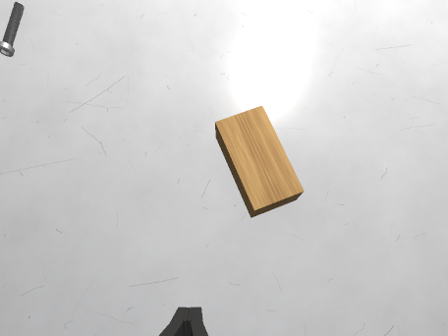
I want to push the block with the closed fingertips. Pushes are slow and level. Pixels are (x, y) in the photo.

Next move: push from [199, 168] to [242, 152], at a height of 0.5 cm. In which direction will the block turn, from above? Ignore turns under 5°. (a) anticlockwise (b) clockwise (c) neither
b
